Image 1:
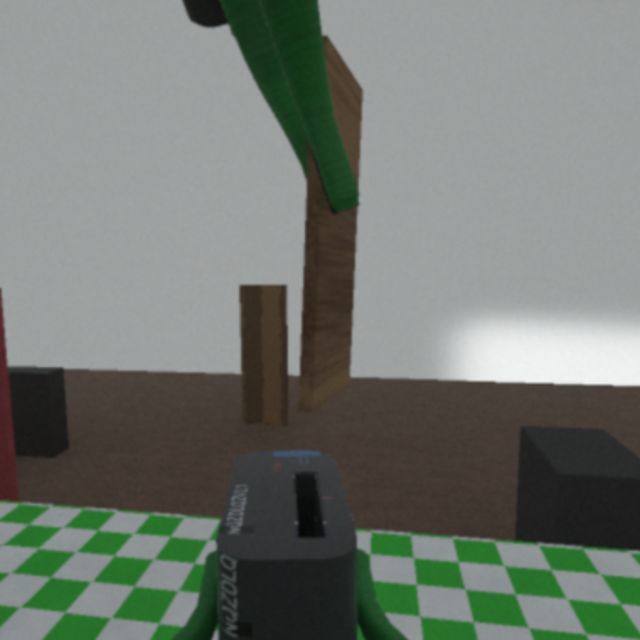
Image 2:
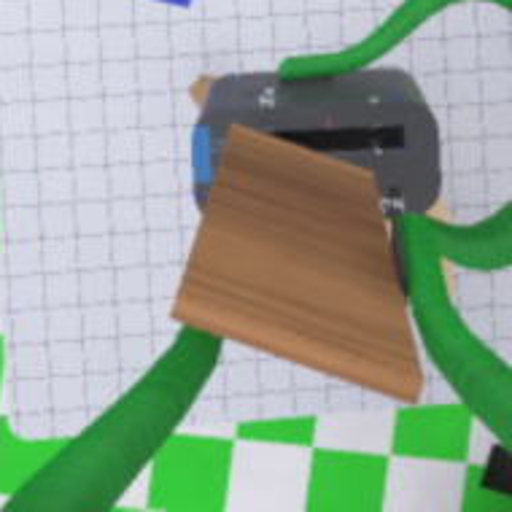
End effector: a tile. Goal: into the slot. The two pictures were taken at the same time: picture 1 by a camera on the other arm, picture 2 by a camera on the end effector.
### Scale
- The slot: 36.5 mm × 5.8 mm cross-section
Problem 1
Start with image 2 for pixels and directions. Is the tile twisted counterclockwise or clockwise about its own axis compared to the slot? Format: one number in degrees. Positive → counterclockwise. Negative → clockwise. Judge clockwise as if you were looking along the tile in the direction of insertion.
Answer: -22
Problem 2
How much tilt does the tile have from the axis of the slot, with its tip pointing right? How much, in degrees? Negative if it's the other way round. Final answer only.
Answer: 0
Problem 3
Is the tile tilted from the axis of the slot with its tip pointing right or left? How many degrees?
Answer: 0 deg
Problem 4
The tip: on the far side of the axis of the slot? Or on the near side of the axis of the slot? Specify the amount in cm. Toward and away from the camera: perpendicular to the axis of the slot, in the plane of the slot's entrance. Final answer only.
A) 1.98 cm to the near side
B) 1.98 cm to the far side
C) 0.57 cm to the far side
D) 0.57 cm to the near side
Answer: D
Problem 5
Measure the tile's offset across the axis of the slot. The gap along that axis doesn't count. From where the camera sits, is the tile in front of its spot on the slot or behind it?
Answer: in front
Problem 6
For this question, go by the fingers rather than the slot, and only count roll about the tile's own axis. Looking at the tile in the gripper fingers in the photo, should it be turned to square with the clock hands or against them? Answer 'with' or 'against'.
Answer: against
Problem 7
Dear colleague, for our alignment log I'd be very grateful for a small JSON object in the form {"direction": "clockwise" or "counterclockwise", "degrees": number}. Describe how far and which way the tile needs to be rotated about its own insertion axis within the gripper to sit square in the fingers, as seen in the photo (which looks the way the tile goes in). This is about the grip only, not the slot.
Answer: {"direction": "counterclockwise", "degrees": 22}
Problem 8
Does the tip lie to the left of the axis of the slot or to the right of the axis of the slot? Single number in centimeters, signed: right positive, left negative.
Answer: -0.86
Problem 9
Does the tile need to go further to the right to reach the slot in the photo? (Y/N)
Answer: Y
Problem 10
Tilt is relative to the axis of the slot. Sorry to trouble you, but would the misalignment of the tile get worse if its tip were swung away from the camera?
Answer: Yes
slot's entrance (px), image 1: (308, 500)
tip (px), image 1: (326, 397)
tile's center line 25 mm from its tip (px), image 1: (330, 301)
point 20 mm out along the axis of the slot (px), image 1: (307, 421)
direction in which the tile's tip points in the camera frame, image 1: [-0.03, 1.00, 0.08]
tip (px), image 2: (299, 154)
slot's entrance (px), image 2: (334, 141)
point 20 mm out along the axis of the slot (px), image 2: (338, 169)
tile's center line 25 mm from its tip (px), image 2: (299, 192)
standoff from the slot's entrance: 2.39 cm
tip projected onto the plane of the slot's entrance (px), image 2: (299, 121)
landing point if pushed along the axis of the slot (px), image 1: (327, 485)
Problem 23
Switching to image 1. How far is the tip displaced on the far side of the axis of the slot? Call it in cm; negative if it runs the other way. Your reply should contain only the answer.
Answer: 0.91
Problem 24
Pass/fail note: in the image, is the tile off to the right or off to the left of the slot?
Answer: Off to the right
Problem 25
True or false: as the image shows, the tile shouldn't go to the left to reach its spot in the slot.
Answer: False
